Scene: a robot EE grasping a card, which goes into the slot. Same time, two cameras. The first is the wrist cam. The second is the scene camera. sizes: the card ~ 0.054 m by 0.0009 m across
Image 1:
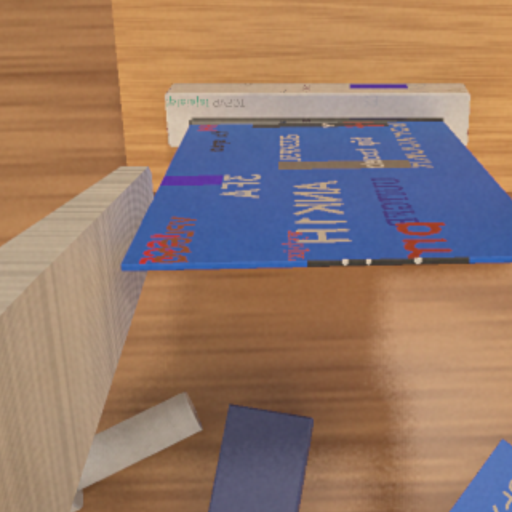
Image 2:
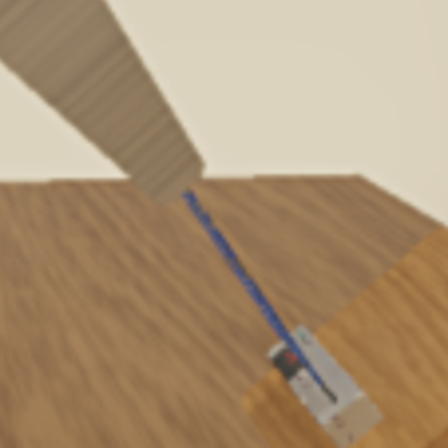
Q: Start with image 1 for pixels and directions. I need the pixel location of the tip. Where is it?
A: (317, 124)
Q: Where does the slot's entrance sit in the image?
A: (317, 120)
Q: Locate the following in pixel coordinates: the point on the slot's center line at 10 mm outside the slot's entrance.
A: (316, 134)
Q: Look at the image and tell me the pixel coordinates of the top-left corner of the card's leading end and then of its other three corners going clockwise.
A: (196, 124), (437, 121), (437, 125), (196, 128)
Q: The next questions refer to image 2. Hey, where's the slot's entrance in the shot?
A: (310, 371)
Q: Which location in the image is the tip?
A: (303, 363)
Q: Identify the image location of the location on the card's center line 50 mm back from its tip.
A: (187, 195)
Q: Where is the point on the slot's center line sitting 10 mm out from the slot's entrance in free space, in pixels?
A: (285, 341)
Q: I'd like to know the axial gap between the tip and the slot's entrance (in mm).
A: 3 mm
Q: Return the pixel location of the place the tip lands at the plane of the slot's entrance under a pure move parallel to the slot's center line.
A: (310, 371)
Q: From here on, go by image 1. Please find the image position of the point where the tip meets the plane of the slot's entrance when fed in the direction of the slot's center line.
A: (317, 121)
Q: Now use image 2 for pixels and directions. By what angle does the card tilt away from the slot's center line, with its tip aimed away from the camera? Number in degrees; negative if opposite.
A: +3
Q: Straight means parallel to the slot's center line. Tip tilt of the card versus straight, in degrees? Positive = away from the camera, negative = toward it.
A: +3°
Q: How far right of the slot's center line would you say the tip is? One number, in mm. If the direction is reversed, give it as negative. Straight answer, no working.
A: 0
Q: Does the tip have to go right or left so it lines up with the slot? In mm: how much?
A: 0 mm
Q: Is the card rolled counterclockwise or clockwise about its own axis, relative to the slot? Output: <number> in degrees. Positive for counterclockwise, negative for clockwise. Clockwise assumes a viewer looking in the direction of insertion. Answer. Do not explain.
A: 0
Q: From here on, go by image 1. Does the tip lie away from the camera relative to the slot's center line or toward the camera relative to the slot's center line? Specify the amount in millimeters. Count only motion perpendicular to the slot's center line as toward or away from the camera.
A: 0 mm
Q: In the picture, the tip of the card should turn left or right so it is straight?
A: right
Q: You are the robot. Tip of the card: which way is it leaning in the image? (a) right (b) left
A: b
